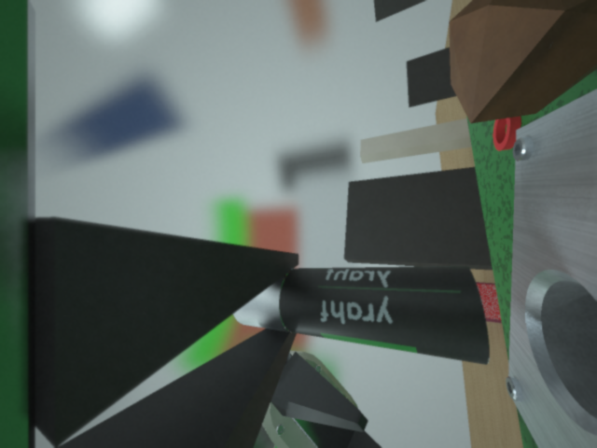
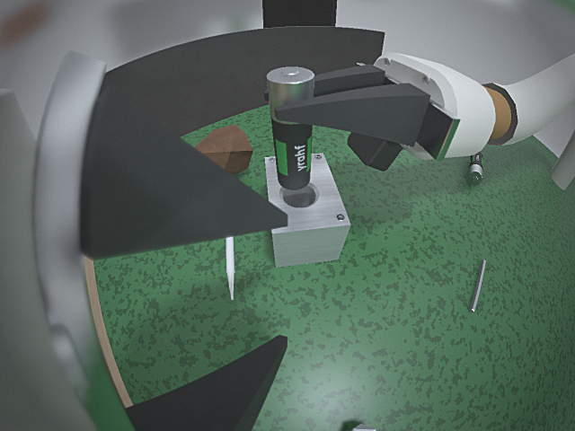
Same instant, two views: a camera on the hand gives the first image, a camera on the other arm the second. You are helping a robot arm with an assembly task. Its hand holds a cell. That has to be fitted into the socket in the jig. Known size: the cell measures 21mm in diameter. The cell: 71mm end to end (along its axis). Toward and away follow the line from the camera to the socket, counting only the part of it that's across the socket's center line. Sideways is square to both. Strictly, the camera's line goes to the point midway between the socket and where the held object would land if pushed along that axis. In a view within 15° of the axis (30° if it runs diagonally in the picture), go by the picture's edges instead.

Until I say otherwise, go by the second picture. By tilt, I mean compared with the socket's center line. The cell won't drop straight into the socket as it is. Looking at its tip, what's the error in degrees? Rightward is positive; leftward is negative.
+2°
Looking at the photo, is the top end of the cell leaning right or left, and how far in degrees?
Left, 2°
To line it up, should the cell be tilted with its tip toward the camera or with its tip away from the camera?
Tilt it 6° with its tip toward the camera.
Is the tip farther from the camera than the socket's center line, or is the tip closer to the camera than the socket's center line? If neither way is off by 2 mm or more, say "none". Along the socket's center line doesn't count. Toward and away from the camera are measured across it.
none
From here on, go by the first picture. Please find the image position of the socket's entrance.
(562, 341)
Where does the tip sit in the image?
(476, 311)
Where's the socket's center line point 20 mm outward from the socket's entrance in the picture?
(438, 322)
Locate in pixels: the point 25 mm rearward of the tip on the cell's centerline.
(366, 303)
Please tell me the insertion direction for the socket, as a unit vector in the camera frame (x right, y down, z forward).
[0.90, -0.03, -0.44]
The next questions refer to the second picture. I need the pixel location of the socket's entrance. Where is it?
(299, 193)
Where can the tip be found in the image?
(293, 178)
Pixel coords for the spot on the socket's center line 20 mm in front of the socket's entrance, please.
(300, 170)
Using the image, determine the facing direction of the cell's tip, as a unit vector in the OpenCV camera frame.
[0.04, 0.55, 0.84]
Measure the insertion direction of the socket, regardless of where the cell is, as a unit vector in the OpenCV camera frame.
[0.01, 0.63, 0.78]
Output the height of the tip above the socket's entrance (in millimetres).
12.1
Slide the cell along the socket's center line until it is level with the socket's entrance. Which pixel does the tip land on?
(293, 191)
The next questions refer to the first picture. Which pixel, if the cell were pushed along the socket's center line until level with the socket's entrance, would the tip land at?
(551, 321)
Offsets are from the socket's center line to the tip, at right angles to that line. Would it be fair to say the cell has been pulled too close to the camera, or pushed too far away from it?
pushed
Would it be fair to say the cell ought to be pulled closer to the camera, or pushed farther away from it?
pulled
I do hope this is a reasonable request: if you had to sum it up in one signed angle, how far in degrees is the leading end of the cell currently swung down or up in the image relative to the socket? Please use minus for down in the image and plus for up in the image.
+3°
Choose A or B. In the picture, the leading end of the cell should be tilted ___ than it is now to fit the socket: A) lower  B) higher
A
